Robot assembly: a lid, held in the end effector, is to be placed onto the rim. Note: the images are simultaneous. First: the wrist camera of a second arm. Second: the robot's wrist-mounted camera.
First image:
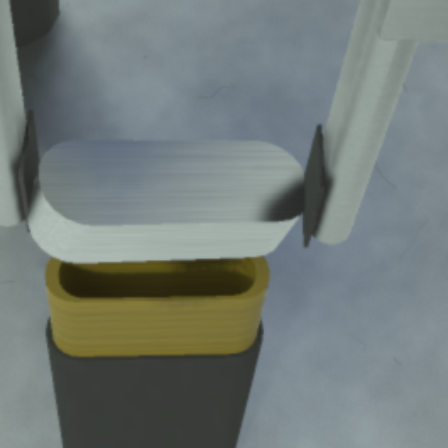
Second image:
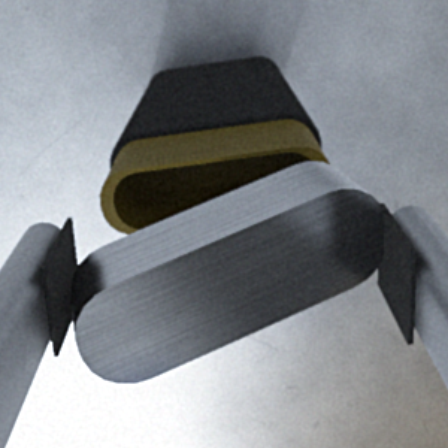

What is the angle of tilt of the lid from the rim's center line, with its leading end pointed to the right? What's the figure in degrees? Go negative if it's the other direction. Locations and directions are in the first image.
-15
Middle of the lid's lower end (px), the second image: (216, 247)
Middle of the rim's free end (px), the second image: (215, 191)
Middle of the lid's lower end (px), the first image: (159, 219)
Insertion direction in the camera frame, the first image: [0.00, 0.52, 0.86]
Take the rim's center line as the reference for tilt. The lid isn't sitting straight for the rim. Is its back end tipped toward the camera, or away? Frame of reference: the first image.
Toward
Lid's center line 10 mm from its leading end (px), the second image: (232, 275)
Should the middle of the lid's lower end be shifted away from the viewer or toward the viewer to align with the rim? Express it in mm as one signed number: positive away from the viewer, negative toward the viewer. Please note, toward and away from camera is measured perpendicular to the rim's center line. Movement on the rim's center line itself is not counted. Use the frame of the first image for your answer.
2.7
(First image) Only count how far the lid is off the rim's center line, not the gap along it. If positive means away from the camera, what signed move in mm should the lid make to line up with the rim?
+2.7 mm
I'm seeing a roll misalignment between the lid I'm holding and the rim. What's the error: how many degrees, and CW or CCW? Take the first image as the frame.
10° CCW
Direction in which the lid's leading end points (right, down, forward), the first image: [-0.25, 0.43, 0.87]
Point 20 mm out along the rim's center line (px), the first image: (159, 217)
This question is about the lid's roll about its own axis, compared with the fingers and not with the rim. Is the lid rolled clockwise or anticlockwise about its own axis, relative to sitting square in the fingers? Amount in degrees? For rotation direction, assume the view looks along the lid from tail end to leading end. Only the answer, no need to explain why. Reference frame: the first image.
Anticlockwise, 15°
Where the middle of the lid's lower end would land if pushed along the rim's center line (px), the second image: (216, 203)
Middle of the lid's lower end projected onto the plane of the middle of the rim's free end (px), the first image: (156, 282)
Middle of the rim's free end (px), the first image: (157, 272)
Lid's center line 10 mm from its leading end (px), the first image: (174, 192)
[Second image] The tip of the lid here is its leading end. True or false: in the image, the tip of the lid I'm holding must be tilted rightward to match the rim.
True
